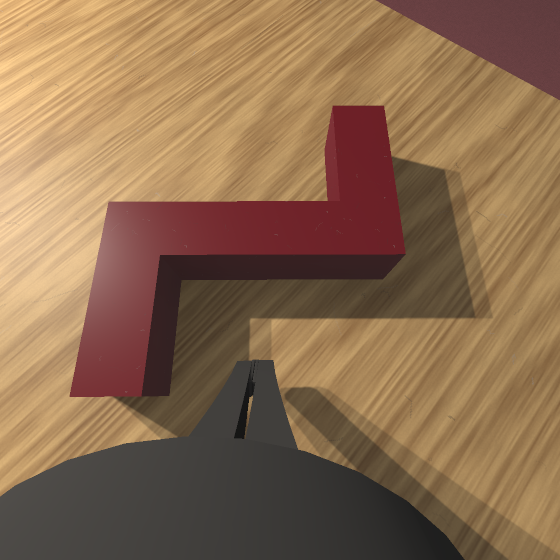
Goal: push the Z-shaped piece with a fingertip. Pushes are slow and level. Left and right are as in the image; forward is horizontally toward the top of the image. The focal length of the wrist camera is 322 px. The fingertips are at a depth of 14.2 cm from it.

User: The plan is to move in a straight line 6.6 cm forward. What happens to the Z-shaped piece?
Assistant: It slides along with almost no turn.

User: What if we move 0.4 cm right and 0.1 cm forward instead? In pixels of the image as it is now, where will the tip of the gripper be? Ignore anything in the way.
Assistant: [264, 362]

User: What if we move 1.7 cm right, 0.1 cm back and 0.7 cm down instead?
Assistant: [293, 369]

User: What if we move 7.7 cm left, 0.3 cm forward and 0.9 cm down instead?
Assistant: [92, 360]
